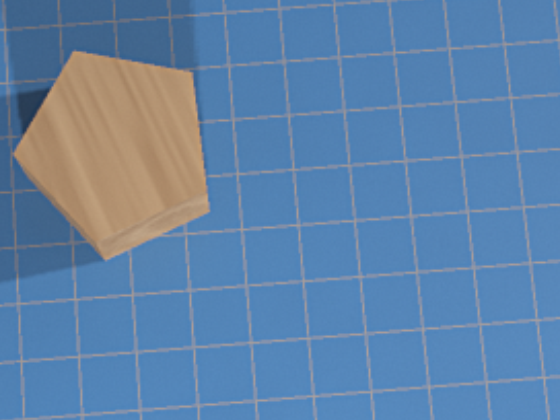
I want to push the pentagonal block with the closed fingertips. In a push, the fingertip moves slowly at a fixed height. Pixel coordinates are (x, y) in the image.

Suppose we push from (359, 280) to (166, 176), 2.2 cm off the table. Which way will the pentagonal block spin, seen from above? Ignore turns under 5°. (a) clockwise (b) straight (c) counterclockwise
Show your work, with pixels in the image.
In the image, it goes mostly left.
The center of mass is at (120, 154).
The push's line passes through the center of mass.
Pushing left, through the center of mass, slides it with almost no turn.
Answer: b
